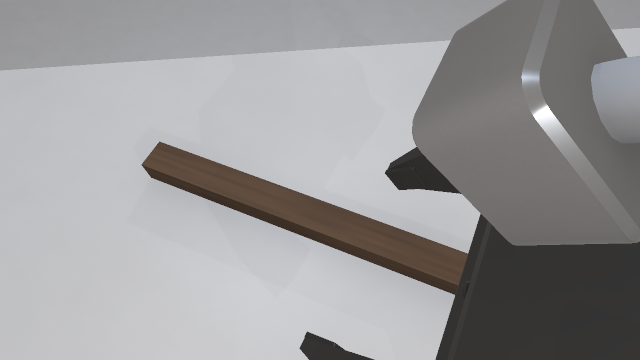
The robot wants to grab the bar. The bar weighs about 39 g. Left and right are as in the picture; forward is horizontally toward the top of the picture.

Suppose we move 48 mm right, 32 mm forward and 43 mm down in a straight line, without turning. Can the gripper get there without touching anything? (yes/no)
no
